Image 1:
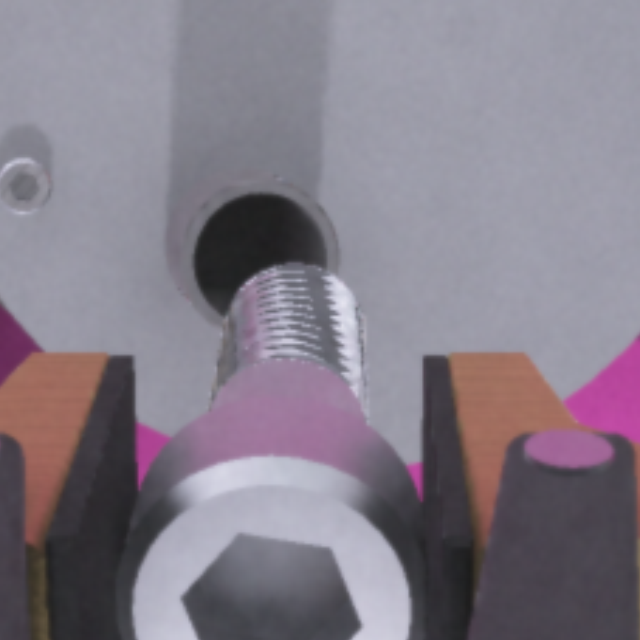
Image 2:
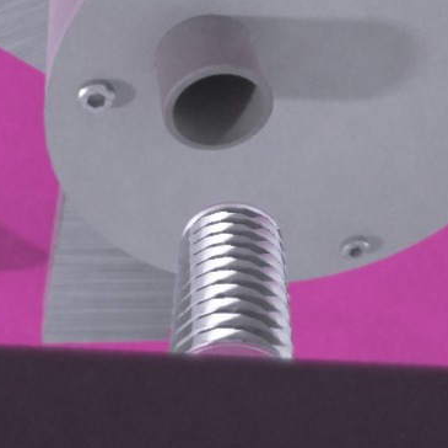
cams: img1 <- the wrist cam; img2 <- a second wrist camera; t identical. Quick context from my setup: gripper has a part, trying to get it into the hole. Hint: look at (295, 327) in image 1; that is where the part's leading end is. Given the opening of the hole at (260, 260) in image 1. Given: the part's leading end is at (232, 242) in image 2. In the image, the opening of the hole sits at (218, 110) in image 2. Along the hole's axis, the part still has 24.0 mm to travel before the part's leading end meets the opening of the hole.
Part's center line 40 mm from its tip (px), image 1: (275, 566)
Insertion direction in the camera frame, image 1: [-0.21, -0.04, 0.98]
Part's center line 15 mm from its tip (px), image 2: (231, 343)
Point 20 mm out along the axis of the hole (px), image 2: (244, 220)
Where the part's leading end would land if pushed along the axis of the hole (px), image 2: (202, 105)
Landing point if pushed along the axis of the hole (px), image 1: (250, 284)
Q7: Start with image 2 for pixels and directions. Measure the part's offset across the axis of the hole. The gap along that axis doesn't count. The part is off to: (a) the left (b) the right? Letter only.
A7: a
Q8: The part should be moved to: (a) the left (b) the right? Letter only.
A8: b
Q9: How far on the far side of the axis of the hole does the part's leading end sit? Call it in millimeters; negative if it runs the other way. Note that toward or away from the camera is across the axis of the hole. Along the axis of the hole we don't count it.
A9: -1.6
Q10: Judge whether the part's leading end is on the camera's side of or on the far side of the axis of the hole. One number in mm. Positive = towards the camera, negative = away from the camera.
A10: 1.6
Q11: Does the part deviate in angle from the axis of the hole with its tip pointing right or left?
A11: Right
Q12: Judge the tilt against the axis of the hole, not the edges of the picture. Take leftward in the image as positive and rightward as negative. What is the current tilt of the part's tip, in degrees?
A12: -8°
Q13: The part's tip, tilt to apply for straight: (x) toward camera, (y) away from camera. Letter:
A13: x
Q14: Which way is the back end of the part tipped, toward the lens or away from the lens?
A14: Toward the lens
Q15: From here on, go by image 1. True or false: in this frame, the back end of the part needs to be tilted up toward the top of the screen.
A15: True
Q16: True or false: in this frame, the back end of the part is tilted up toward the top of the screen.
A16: False
